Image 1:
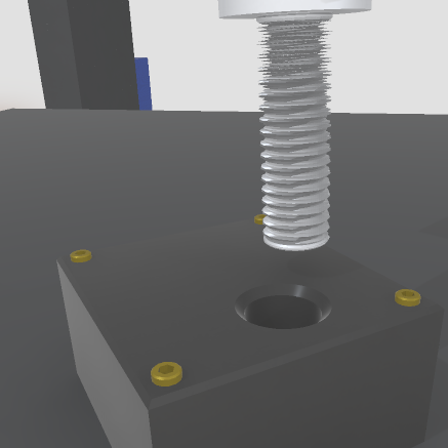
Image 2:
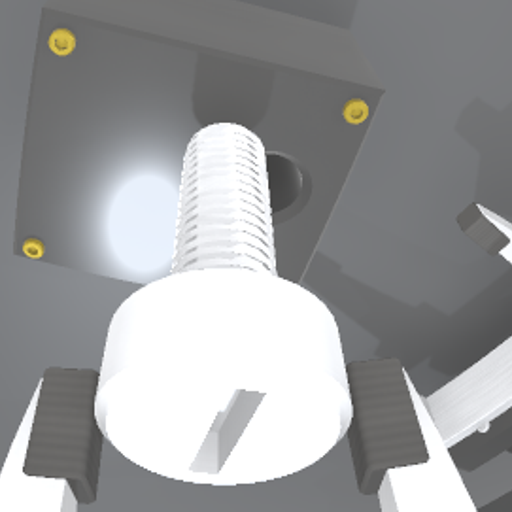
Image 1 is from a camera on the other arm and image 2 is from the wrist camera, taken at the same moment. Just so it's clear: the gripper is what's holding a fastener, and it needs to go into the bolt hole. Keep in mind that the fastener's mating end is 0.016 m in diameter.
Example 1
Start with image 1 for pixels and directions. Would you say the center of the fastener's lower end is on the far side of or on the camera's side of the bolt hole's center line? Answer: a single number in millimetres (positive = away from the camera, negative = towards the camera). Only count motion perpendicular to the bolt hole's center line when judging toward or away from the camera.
+17
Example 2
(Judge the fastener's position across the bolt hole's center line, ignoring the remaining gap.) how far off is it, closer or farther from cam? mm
farther, 17 mm
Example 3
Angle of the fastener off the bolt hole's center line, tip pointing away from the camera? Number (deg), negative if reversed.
-1
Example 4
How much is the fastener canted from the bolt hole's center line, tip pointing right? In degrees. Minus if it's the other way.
+1
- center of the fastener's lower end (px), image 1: (295, 240)
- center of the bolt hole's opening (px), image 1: (282, 304)
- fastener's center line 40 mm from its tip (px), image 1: (294, 58)
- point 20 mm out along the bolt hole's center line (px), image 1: (283, 216)
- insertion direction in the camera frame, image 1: [0.02, 0.91, 0.42]
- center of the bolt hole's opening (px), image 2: (265, 190)
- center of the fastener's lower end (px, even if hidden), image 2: (224, 155)
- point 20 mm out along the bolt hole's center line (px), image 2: (274, 249)
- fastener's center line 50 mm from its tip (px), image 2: (223, 359)
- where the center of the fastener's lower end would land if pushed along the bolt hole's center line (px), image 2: (223, 134)
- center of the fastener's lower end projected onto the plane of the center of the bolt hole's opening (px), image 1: (295, 271)
